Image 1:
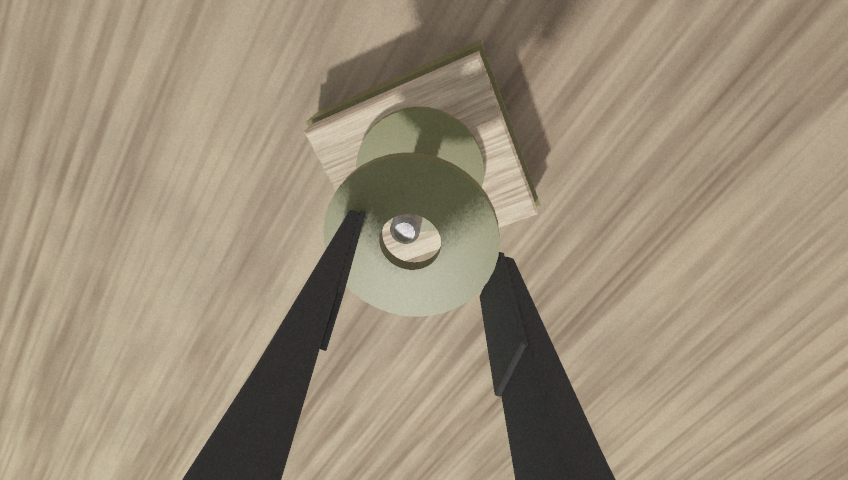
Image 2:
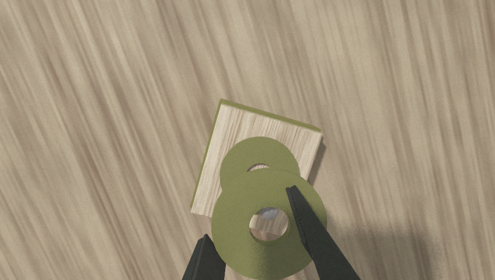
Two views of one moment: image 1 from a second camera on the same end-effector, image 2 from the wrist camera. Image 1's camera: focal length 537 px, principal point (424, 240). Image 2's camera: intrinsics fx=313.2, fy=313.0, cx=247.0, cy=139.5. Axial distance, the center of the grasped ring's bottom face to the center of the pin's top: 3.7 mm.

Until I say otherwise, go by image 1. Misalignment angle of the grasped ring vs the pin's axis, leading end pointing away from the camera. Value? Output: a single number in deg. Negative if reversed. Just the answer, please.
-1

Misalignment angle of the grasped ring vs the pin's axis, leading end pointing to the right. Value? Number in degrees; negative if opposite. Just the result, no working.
2

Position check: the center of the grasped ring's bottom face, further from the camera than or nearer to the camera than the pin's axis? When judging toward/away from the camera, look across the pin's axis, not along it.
nearer

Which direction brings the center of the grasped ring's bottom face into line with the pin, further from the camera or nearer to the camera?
further
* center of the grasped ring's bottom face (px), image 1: (412, 235)
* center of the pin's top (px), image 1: (404, 232)
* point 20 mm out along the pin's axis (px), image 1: (394, 269)
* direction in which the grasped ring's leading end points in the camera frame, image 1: [0.11, -0.44, 0.89]
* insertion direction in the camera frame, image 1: [0.07, -0.43, 0.90]
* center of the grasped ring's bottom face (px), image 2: (268, 222)
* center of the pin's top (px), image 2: (269, 212)
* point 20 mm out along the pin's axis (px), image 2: (276, 237)
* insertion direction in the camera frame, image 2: [-0.04, -0.18, 0.98]
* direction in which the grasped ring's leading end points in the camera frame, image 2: [-0.06, -0.14, 0.99]
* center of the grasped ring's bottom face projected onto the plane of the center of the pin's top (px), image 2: (267, 218)
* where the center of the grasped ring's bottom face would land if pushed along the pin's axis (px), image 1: (413, 229)

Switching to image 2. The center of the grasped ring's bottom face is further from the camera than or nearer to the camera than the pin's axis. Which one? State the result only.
further

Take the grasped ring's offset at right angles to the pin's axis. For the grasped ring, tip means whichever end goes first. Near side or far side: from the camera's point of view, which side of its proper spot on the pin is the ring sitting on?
Far side
